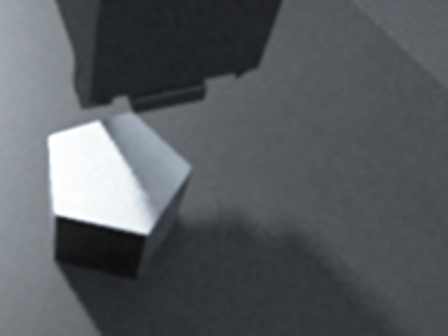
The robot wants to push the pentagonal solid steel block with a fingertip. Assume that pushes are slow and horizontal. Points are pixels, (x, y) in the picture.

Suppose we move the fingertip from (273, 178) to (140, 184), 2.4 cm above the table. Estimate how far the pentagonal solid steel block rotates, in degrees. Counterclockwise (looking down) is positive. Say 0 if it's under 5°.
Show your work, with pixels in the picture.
In the picture, it goes mostly left.
The center of mass is at (111, 198). Projected to the push's height, it's at (113, 185).
The push's line passes through the center of mass.
Pushing left, through the center of mass, slides it with almost no turn.
Answer: 0
